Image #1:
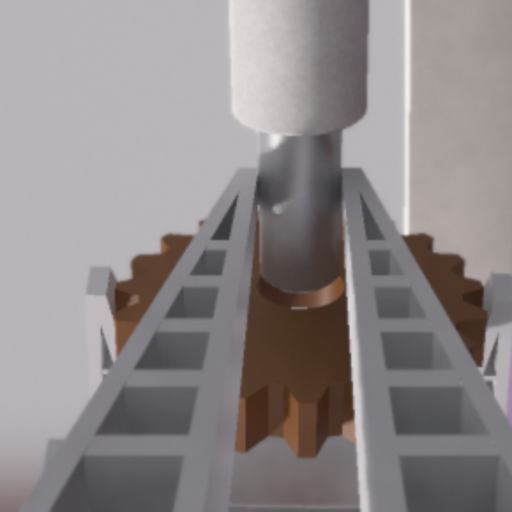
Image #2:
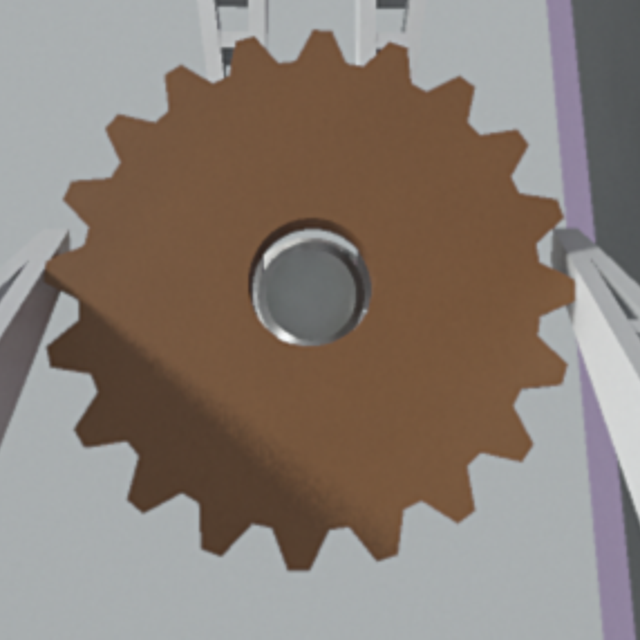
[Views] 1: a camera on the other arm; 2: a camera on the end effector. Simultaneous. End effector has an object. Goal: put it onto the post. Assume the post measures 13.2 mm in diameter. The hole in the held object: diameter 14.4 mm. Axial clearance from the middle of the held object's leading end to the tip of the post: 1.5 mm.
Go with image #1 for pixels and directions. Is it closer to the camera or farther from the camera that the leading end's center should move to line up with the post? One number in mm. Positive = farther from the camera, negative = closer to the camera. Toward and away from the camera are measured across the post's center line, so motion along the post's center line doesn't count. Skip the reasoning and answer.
0.5
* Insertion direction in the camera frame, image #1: [0.00, -0.95, -0.31]

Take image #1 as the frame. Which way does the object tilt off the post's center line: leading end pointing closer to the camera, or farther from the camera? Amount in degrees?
2° farther
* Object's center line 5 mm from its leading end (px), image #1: (300, 311)
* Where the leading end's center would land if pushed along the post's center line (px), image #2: (312, 290)

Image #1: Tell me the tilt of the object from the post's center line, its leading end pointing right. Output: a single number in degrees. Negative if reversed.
1

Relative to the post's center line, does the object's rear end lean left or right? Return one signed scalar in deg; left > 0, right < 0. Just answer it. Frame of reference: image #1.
1
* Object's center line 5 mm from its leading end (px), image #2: (311, 284)
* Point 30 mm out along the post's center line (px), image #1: (300, 423)
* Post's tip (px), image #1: (300, 274)
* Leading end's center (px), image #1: (300, 284)

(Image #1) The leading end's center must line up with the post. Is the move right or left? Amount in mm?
0.1 mm left
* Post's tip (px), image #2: (311, 294)
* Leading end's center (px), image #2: (312, 289)
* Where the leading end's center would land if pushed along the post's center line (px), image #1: (300, 276)
